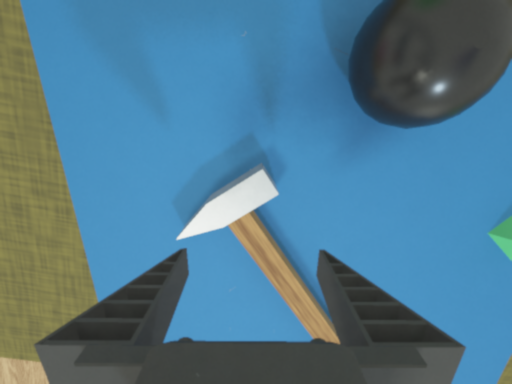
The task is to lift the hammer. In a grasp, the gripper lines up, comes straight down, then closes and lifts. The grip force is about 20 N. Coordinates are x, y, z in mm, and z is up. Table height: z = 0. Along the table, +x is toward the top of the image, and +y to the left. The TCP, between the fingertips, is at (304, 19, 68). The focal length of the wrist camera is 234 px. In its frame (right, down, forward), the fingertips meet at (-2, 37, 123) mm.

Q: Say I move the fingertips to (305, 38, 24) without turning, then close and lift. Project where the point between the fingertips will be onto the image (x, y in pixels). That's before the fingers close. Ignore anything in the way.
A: (226, 222)

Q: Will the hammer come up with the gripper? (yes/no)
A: no
